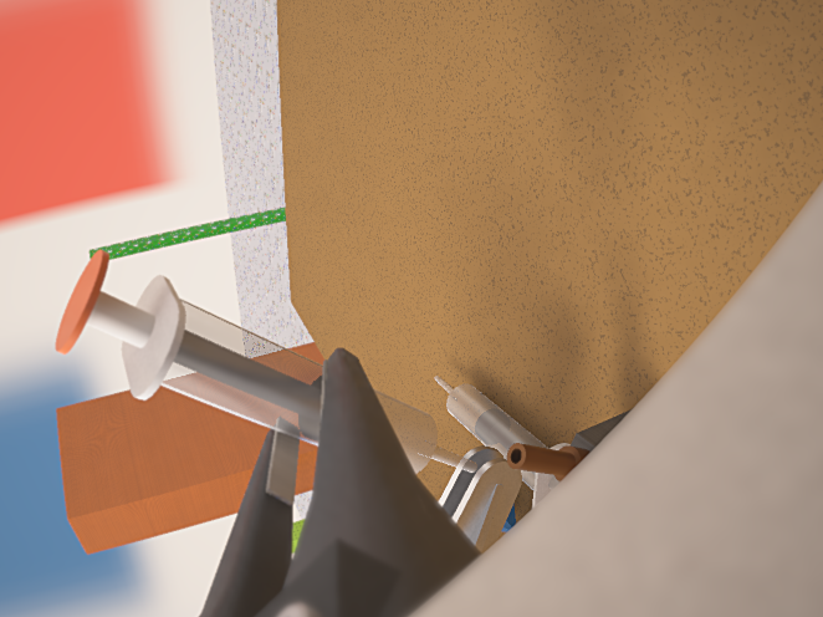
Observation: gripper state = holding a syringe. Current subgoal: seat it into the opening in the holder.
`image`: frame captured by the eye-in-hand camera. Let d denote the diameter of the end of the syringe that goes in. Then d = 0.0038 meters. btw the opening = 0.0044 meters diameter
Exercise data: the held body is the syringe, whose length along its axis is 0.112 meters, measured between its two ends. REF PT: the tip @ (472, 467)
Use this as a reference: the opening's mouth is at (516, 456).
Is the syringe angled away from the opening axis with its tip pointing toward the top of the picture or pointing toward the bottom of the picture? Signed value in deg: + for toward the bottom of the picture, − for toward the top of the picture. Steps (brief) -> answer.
Tip at (472, 467)
50 mm back along its center line: (333, 411)
If it were straight, that would be at (312, 440)
The difference has a component of 31.8 px toward the top of the picture
At about 4.35 px/mm, that's 31.8 / 4.35 = 7.3 mm
Its tail end leans asin(7.3 / 50) = 8° that way, so its tip points toward the bottom of the picture
Answer: 8
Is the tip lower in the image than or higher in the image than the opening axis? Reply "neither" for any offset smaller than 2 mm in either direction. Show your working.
Tip at (472, 467), opening at (516, 456)
Gap along the axis ≈ 10.6 mm
Pushed straight in, it lands at (500, 471)
Its miss has a component of 17.8 px toward the bottom of the picture
Scale that way ≈ 3.53 px/mm
Offset = 17.8 / 3.53 = 5.0 mm
Answer: lower
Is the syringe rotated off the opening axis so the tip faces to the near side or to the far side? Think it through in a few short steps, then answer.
If it were straight, the syringe would be seen about 48° from end-on
It's seen about 42° from end-on
Its tail end leans 48 - 42 = 6° to the near side, so its tip points to the far side
Answer: far side
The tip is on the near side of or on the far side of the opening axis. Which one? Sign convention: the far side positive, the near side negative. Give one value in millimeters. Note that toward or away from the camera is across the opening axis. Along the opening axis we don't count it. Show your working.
Tip at (472, 467), opening at (516, 456)
Gap along the axis ≈ 10.6 mm
Pushed straight in, it lands at (500, 471)
Its miss has a component of 13.0 px to the far side
Scale that way ≈ 2.46 px/mm
Offset = 13.0 / 2.46 = 5.3 mm
Answer: 5.3
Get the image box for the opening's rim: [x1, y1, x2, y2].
[510, 448, 521, 463]
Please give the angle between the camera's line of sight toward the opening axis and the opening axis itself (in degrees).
45
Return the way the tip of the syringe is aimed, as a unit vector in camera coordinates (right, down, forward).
[0.75, 0.39, 0.54]
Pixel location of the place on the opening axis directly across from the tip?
(489, 451)
